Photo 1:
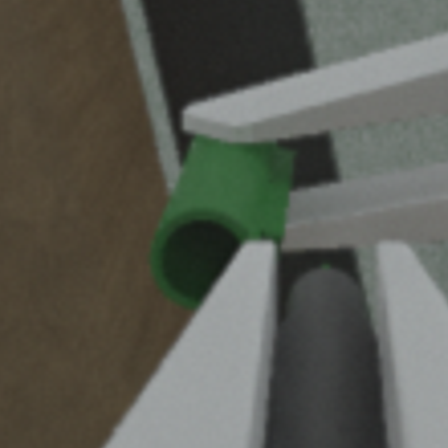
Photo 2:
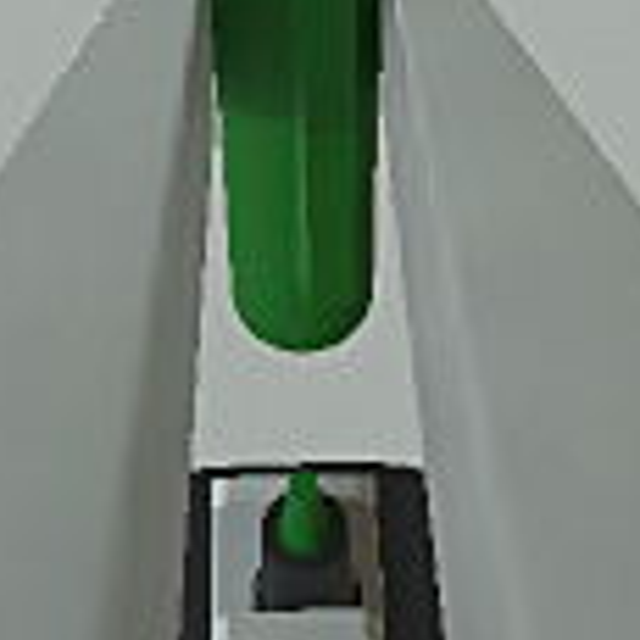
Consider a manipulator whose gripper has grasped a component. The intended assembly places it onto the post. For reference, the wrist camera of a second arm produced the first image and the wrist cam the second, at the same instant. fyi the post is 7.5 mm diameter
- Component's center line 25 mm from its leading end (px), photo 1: [219, 200]
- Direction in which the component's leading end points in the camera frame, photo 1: [-0.01, 0.17, -0.99]
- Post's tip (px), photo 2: [303, 485]
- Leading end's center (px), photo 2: [302, 288]
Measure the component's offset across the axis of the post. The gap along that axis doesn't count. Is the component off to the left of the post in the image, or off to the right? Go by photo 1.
It's off to the left.
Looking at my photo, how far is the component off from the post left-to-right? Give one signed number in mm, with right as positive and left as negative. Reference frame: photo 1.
-12.0 mm
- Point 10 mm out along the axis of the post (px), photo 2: [302, 427]
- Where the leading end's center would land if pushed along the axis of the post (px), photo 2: [303, 333]
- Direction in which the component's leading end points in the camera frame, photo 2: [0.02, 0.64, 0.77]
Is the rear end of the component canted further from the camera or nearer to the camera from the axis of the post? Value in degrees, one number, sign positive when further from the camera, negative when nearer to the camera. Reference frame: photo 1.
0
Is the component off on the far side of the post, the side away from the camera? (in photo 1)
Yes
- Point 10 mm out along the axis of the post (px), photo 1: [325, 250]
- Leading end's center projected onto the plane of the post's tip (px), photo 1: [197, 281]
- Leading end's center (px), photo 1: [202, 260]
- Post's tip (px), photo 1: [325, 278]
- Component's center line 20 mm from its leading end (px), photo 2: [299, 151]
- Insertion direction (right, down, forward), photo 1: [0.00, 0.17, -0.99]
